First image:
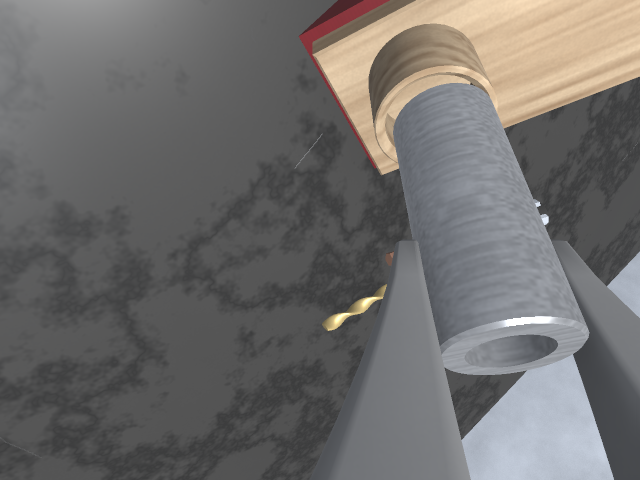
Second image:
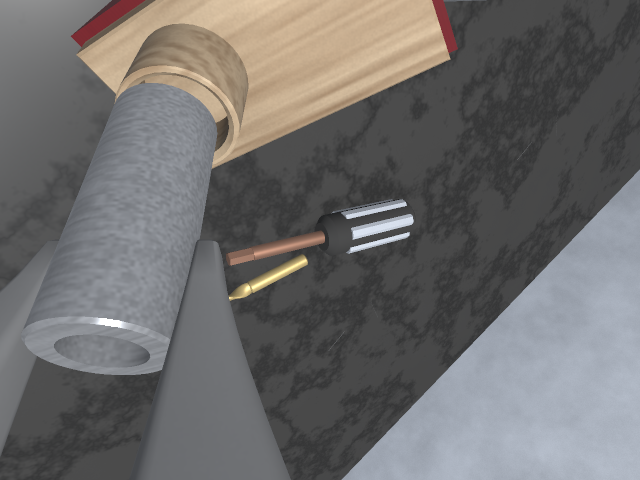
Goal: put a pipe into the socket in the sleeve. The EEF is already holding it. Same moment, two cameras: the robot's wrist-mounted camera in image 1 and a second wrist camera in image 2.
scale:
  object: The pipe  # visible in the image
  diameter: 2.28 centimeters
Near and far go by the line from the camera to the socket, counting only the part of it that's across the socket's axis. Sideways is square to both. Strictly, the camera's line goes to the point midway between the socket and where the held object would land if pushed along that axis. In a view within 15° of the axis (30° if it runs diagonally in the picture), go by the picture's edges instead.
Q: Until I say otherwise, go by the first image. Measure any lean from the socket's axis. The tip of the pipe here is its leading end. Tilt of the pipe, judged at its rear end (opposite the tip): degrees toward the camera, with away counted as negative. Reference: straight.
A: -4°
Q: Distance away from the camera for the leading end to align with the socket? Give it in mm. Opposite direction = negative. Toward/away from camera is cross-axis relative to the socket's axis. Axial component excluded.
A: +3.8
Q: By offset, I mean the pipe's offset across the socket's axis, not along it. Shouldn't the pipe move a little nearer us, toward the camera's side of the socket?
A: No
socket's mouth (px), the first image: (434, 123)
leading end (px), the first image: (442, 126)
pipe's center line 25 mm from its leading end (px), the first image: (467, 210)
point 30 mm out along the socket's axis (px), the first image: (460, 212)
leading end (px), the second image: (166, 126)
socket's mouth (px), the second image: (178, 123)
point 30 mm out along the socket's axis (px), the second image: (147, 212)
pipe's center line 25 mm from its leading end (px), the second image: (143, 210)
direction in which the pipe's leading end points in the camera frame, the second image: [-0.03, -0.81, 0.58]
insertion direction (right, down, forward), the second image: [0.00, -0.77, 0.64]
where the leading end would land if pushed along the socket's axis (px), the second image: (173, 109)
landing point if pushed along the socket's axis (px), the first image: (437, 109)
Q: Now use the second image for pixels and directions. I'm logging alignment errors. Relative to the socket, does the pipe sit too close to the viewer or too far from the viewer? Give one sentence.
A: It sits too close to the viewer.
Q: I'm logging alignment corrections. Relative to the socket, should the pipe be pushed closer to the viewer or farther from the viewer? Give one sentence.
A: It should be pushed farther from the viewer.
